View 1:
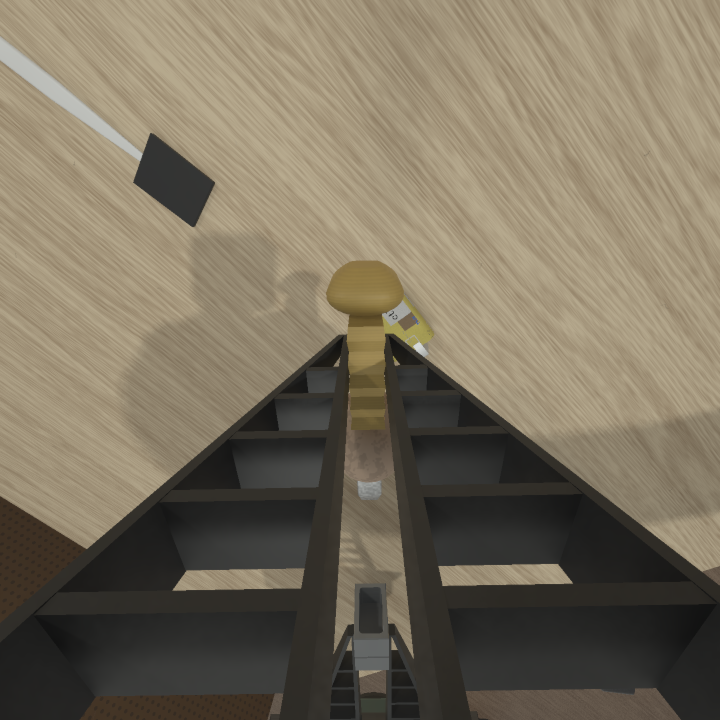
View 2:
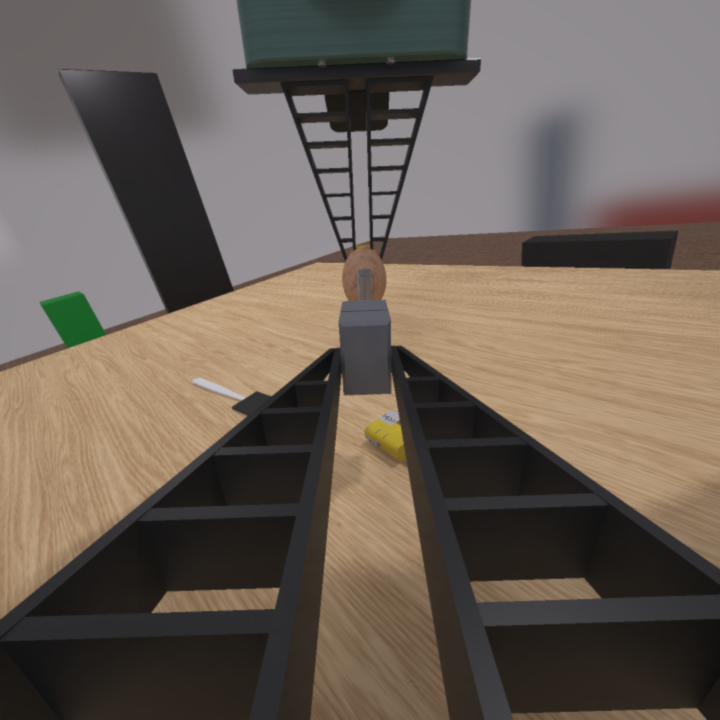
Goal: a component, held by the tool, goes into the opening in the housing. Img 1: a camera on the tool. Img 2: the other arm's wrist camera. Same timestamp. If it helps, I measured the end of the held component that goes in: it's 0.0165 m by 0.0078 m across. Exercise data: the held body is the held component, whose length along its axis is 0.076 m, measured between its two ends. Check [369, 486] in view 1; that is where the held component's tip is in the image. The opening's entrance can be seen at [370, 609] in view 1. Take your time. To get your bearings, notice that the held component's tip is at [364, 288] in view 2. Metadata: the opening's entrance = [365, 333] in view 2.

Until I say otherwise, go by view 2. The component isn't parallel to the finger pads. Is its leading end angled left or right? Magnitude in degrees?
0 deg

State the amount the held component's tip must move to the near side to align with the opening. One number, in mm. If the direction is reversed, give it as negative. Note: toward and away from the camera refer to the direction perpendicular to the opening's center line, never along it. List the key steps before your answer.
View 2: leading end at [364, 288], opening at [365, 333]
View 1: leading end at [369, 486], opening at [370, 609]
Let g be the gap along the axis, d the offset away from view 2's camera, and s the offset to the right in view 2
s ≈ 0.7 mm
In view 2 it looks 23.3 mm out along the axis: 0.33 g - 0.94 d + 0.01 s = 23.3
In view 1 it looks 35.0 mm out along the axis: 0.51 g + 0.86 d - 0.01 s = 35.0
Solving: g = 69.4 mm, d = -0.4 mm
So: -0.4

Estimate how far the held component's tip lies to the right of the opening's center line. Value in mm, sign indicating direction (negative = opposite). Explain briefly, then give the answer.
Leading end at [364, 288], opening at [365, 333]
Gap along the axis ≈ 69.9 mm
Pushed straight in, it lands at [367, 331]
Its miss has a component of 2.0 px right
Scale that way ≈ 2.89 px/mm
Offset = 2.0 / 2.89 = 0.7 mm
So: 0.7
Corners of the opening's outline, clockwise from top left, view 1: [359, 587], [381, 587], [383, 633], [358, 633]
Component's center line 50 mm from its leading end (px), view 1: [366, 356]
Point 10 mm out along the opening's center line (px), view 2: [364, 324]
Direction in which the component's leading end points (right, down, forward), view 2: [0.01, 0.41, -0.91]
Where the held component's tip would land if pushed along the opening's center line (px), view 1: [372, 609]

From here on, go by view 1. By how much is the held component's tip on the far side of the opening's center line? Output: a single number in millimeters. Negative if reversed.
-0.4
